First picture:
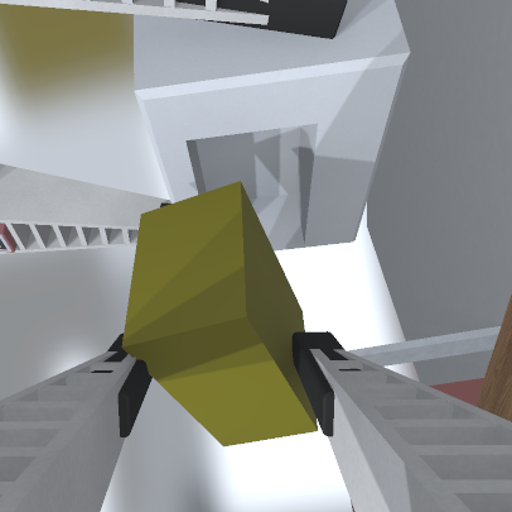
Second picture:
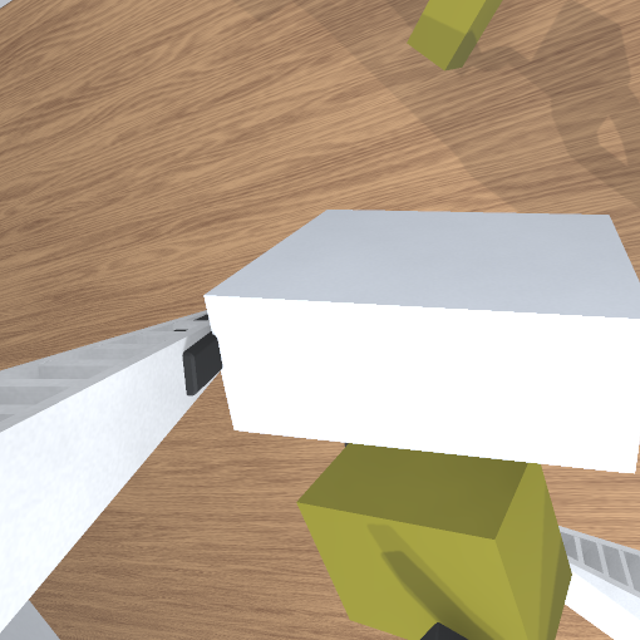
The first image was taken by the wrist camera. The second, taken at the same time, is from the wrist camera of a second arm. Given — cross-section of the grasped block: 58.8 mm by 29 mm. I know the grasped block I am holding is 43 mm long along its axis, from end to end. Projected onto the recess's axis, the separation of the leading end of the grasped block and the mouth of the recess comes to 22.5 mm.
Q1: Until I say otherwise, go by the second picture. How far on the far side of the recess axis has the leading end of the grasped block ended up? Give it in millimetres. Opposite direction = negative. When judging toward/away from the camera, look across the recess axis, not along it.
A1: -9.6
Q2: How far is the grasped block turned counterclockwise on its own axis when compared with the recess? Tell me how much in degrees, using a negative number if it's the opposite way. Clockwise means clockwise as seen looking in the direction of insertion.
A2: 16
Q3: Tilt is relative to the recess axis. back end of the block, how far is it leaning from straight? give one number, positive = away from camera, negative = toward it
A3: -7°
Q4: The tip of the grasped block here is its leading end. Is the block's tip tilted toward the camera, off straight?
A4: No.
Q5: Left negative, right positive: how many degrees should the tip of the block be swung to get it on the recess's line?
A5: 14°
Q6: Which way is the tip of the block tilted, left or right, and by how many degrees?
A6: Left, 14 degrees
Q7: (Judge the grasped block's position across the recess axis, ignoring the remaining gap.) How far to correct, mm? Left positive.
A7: -2.7 mm
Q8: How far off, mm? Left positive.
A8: 2.7 mm
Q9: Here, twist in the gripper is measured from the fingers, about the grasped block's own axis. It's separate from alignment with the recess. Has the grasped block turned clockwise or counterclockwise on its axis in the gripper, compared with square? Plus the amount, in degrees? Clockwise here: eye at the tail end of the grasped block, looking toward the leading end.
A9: counterclockwise, 22°
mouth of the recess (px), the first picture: (255, 201)
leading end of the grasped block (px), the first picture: (230, 267)
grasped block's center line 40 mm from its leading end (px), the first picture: (232, 383)
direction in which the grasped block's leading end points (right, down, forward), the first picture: [0.00, -0.78, 0.63]
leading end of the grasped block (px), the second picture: (412, 474)
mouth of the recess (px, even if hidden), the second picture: (417, 380)
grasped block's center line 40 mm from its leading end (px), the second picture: (455, 589)
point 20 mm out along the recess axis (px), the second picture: (420, 440)
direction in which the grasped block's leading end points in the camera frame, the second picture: [-0.29, -0.92, -0.26]
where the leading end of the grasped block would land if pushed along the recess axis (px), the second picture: (408, 403)
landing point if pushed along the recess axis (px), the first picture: (224, 205)
